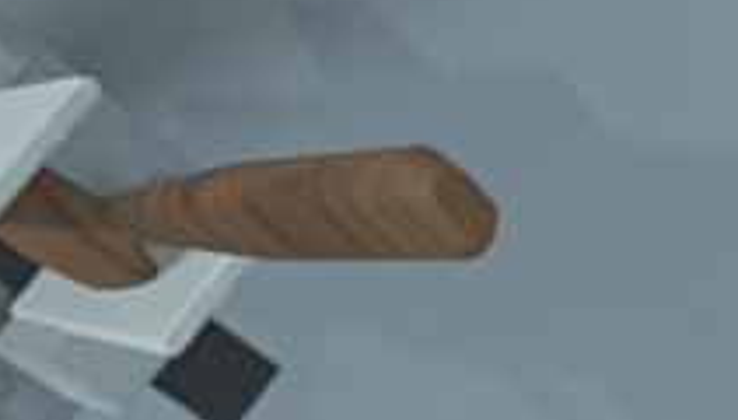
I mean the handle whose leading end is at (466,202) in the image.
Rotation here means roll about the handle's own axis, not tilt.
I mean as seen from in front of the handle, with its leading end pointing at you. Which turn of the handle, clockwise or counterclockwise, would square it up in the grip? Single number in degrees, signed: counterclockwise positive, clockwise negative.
+4
